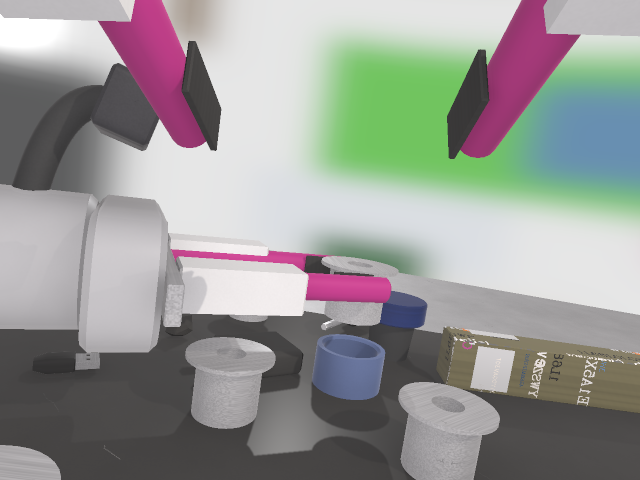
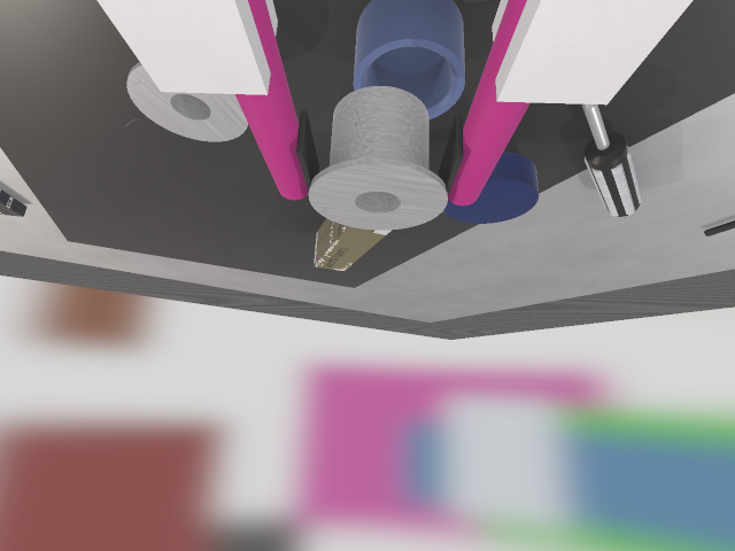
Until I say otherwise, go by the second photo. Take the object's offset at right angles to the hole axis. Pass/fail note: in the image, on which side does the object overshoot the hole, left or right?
Left

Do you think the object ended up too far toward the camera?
Yes

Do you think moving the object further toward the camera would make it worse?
Yes
